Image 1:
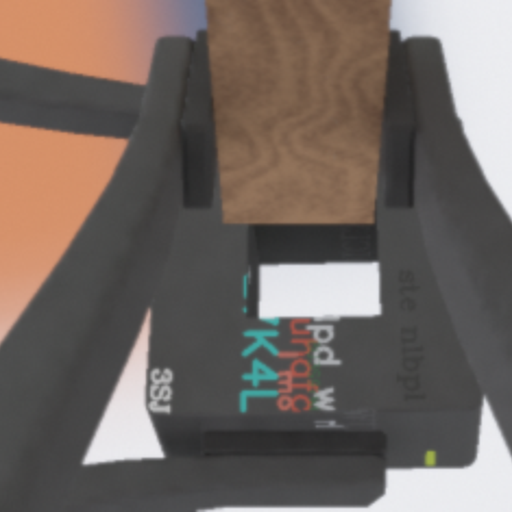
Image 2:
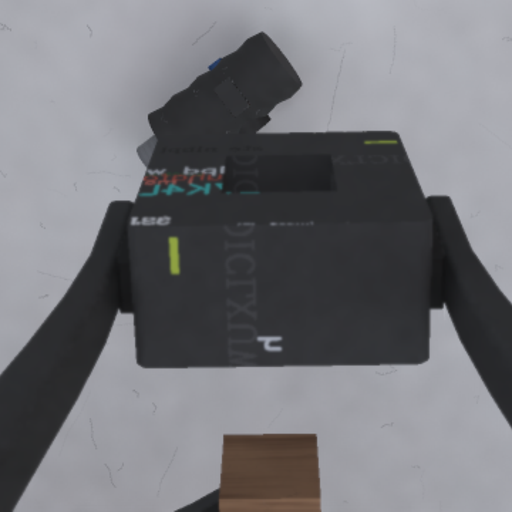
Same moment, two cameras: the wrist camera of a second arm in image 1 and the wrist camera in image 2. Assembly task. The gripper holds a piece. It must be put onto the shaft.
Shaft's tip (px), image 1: [298, 157]
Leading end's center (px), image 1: [312, 253]
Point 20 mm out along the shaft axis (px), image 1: [298, 244]
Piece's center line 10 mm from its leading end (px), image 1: [316, 289]
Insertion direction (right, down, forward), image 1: [0.00, -0.63, -0.78]
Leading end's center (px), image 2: [281, 299]
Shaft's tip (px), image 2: [270, 464]
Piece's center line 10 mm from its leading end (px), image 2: [280, 235]
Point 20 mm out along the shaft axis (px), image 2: [267, 349]
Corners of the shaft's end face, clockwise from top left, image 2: [223, 434], [316, 433], [321, 498], [218, 499]
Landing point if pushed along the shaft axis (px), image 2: [284, 457]
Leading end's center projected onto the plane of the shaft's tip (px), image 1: [314, 138]
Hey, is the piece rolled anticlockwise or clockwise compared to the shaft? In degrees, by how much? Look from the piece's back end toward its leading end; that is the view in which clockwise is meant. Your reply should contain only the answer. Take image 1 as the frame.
0°
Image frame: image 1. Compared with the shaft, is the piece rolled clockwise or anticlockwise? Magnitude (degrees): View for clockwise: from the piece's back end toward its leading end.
0°
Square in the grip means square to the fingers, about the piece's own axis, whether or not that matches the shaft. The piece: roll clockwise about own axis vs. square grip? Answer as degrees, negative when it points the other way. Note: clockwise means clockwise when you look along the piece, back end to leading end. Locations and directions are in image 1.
0
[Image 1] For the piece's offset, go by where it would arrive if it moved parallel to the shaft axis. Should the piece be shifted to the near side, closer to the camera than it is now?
Yes
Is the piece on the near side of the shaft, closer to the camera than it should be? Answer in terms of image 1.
No
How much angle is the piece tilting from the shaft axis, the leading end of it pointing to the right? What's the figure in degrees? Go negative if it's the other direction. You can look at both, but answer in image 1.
-3
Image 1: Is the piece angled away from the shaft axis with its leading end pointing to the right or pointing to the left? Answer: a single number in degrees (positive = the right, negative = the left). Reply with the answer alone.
-3
